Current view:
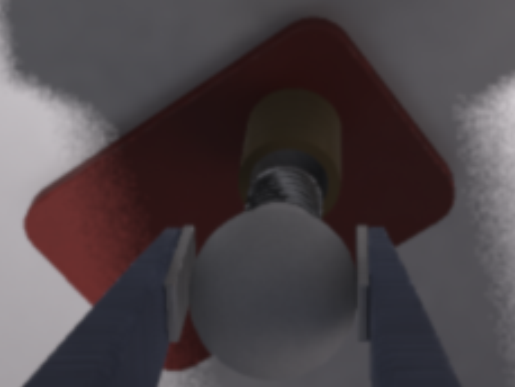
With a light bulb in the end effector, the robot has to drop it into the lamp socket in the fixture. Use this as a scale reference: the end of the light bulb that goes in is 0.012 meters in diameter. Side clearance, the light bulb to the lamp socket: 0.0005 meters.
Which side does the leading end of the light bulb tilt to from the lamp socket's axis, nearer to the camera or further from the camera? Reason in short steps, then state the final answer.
If it were straight, the light bulb would be seen about 31° from end-on
It's seen about 29° from end-on
Its back end leans 31 - 29 = 2° nearer to the camera, so its leading end points further from the camera
Answer: further
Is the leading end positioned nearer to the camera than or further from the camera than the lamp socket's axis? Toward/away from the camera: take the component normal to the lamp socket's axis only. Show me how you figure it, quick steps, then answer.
Leading end at (285, 198), lamp socket at (289, 183)
Gap along the axis ≈ 9.5 mm
Pushed straight in, it lands at (288, 168)
Its miss has a component of 15.7 px nearer to the camera
Scale that way ≈ 5.31 px/mm
Offset = 15.7 / 5.31 = 3.0 mm
Answer: nearer
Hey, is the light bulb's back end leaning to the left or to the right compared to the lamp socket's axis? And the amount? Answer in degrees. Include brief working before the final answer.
Leading end at (285, 198)
30 mm back along its center line: (272, 310)
If it were straight, that would be at (273, 317)
The difference has a component of 1.7 px to the left
At about 7.69 px/mm, that's 1.7 / 7.69 = 0.2 mm
Its back end leans asin(0.2 / 30) = 0° that way
Answer: 0°
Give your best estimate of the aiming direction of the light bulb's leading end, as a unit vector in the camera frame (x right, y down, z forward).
[0.00, -0.38, 0.92]
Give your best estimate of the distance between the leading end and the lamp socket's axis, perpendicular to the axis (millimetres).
3.0
